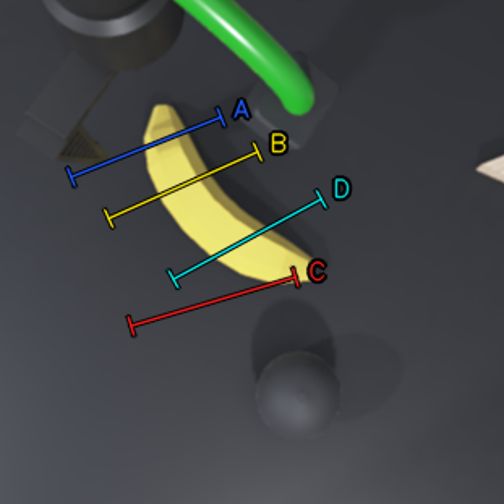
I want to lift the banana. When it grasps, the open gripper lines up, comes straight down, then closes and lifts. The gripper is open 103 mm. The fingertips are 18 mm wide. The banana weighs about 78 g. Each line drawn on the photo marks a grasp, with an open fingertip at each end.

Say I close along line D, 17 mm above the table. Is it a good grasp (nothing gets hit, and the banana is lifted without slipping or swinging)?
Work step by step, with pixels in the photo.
Open fingertips: (173, 279) and (321, 199)
Way in: clear.
The fingers overlap it by 12 mm from their tips.
They meet a corner or a slope.
That's too steep for friction to hold.
Answer: No
